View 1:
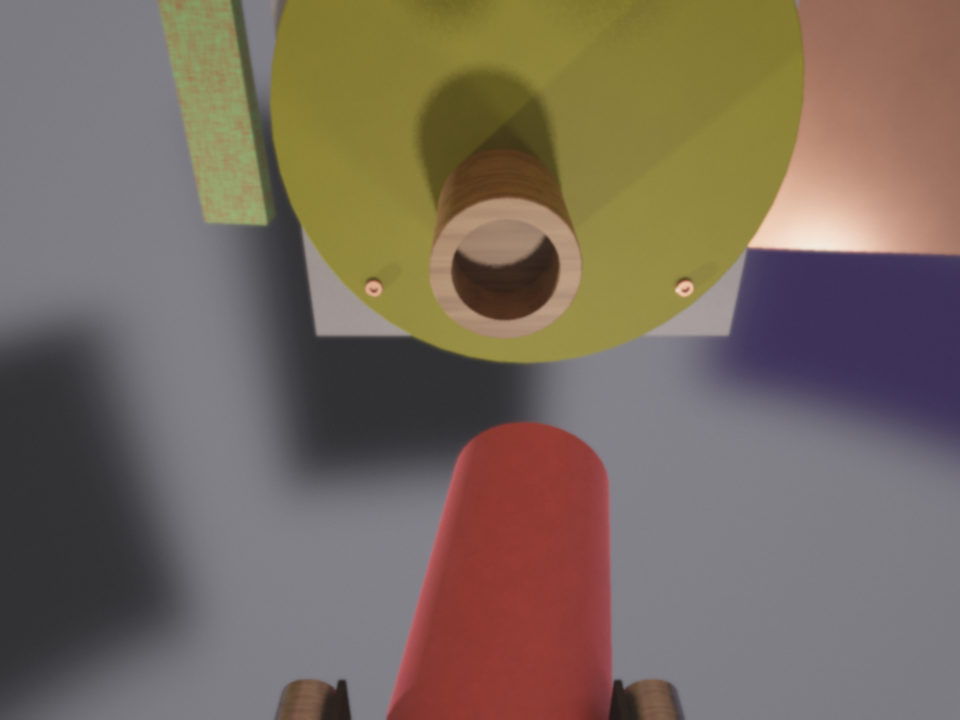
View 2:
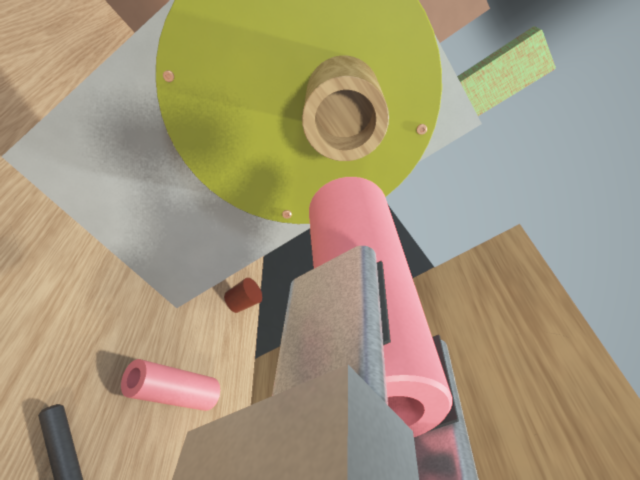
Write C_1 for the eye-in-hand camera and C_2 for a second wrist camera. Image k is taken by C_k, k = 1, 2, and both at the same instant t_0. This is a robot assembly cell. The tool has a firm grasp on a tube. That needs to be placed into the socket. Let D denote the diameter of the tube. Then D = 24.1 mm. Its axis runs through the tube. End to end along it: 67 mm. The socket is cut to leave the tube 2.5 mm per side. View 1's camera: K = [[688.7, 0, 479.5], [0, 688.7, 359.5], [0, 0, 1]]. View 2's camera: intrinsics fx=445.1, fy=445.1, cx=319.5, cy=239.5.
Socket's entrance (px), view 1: (505, 272)
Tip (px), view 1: (530, 485)
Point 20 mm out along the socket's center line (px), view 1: (508, 305)
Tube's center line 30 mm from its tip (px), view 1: (508, 653)
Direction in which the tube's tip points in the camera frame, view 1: [0.15, -0.51, 0.85]
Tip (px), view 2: (347, 210)
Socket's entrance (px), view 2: (345, 121)
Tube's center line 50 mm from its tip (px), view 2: (375, 342)
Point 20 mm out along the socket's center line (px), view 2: (347, 135)
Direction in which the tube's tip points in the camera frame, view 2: [-0.07, -0.63, 0.77]
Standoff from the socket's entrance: 86 mm
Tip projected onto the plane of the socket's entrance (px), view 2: (341, 121)
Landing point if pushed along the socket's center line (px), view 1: (509, 265)
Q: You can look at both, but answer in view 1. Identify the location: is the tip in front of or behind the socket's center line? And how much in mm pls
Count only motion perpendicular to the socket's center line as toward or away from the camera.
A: In front, 2 mm
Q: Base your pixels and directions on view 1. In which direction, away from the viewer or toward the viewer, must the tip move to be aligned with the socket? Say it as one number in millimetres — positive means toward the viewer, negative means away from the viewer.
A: -2
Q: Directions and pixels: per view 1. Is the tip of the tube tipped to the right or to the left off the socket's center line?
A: Right
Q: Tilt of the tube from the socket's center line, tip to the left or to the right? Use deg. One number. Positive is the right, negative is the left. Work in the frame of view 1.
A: 8.5
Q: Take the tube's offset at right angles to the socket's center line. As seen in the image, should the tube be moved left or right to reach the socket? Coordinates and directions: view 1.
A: Left
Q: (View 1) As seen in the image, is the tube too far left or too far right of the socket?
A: Too far right
